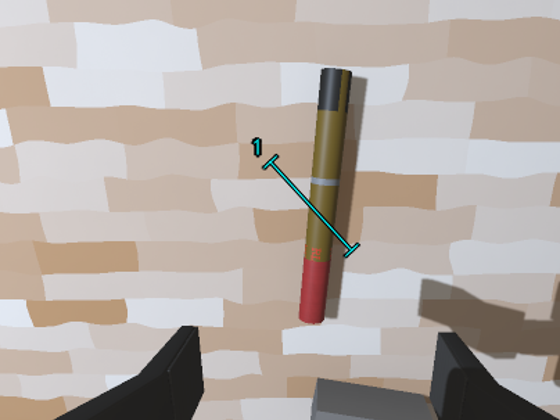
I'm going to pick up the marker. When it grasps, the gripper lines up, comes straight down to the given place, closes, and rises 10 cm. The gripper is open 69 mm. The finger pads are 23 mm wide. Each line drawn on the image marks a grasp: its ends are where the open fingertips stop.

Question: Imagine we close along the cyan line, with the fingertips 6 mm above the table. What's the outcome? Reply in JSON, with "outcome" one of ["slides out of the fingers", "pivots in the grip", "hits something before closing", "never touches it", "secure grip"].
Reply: {"outcome": "secure grip"}
